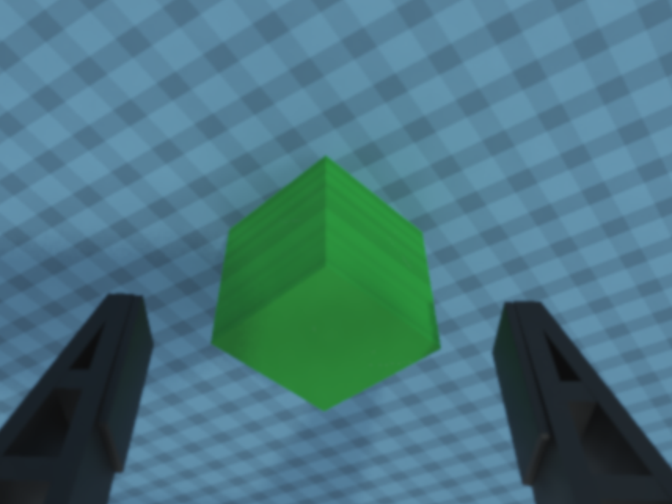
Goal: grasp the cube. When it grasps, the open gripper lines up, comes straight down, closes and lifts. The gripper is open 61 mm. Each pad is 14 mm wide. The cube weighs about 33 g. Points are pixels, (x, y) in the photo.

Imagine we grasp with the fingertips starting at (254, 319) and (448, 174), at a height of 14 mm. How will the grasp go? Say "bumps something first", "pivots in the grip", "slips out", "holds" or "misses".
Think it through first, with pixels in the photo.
Way in: clear.
The fingers overlap it by 19 mm from their tips.
Width at the pads: 32 mm
Once gripped, the pads press on it head-on.
Weight: about 33 g
Center of mass: (325, 283), 2 mm horizontally from the middle of where it's gripped
The pads can hold that.
Answer: holds
